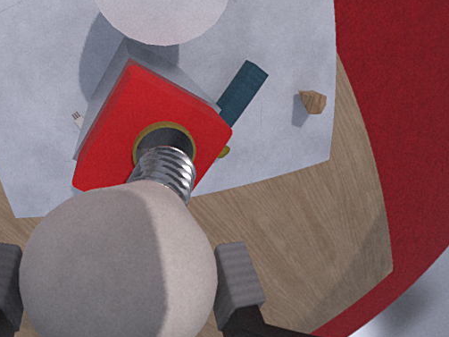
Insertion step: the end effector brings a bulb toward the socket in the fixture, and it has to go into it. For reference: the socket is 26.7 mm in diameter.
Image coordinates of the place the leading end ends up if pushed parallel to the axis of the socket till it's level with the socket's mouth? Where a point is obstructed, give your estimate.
(164, 160)
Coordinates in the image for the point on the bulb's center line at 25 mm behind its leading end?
(151, 206)
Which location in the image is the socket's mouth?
(164, 154)
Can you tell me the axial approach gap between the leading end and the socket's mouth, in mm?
8.2
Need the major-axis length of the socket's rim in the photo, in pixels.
58
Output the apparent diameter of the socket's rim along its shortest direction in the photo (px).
50
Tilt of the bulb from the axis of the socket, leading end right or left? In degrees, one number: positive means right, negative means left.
22
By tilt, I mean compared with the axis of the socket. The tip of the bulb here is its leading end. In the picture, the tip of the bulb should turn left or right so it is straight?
left
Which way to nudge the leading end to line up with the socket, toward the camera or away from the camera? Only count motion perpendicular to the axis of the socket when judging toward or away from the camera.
Toward
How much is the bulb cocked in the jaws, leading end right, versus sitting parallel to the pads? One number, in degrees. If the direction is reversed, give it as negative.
21
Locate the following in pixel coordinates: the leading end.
(167, 169)
